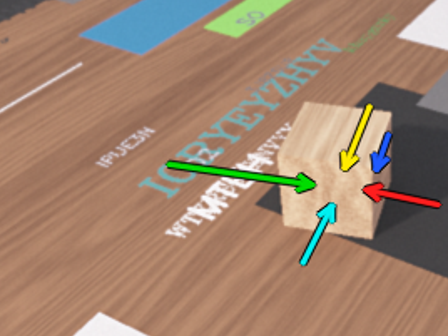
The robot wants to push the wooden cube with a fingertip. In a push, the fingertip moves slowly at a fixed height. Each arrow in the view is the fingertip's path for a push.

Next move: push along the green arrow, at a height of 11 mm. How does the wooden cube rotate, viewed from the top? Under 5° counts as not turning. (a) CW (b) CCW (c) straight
b
